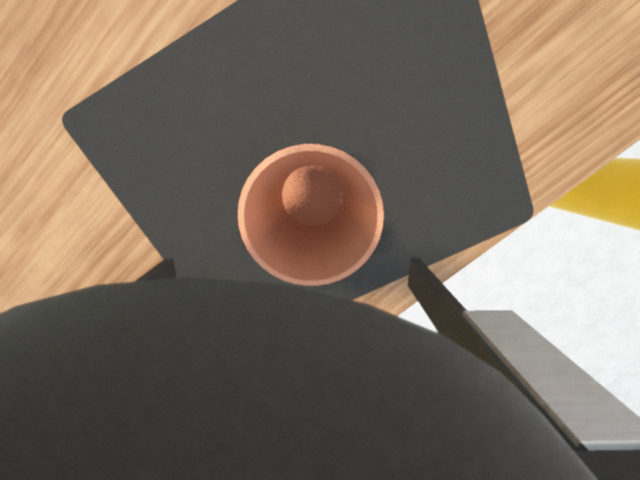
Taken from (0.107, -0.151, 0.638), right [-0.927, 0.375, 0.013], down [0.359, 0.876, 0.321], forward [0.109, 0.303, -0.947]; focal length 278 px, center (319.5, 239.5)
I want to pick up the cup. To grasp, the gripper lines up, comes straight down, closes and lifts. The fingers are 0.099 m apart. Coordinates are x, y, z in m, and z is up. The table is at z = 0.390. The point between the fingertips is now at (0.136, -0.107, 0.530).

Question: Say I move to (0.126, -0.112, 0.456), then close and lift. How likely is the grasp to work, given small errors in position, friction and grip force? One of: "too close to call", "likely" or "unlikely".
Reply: likely
